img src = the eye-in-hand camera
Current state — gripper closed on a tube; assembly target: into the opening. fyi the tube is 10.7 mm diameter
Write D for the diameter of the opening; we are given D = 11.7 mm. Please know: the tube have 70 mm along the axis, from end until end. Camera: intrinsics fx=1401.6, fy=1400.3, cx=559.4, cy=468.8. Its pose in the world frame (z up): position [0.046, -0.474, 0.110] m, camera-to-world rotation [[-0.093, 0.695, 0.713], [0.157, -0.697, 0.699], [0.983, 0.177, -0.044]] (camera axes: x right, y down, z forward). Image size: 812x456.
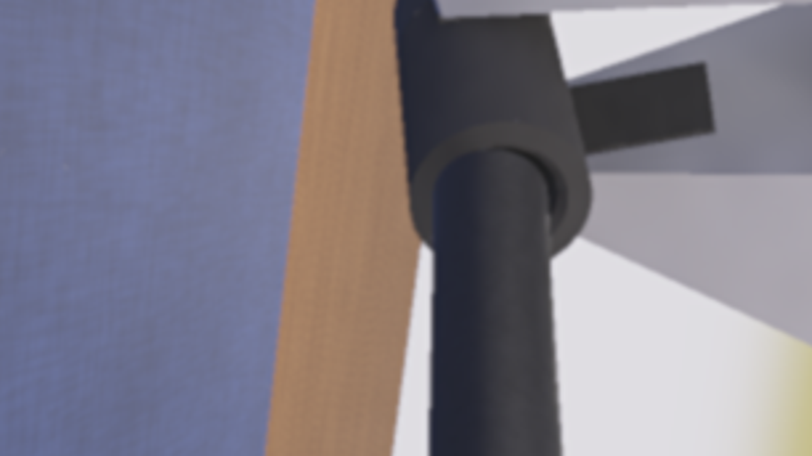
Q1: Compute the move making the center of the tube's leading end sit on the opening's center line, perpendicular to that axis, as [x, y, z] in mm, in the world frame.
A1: [5.6, 0.6, 2.0]
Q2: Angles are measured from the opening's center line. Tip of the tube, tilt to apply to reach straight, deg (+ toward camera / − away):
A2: -2°
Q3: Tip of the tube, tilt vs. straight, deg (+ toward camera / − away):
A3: 2°
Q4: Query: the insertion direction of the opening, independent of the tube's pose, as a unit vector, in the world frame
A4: [0.00, 0.96, -0.28]
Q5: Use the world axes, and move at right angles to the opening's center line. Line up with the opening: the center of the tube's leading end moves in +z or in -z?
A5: +z
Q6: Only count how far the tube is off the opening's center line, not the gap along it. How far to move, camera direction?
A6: 6 mm away from the camera.
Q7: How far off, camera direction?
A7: 6 mm too close to the camera.
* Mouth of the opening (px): x=501, y=202
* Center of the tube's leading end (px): x=490, y=196
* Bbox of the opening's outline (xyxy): [443, 152, 559, 249]
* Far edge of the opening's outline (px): x=508, y=248
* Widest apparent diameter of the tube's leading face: 114 px
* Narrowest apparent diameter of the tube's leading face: 92 px
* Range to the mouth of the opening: 14.3 cm
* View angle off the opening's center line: 36°
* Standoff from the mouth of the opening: 7 mm
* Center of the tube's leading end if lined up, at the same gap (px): x=508, y=245
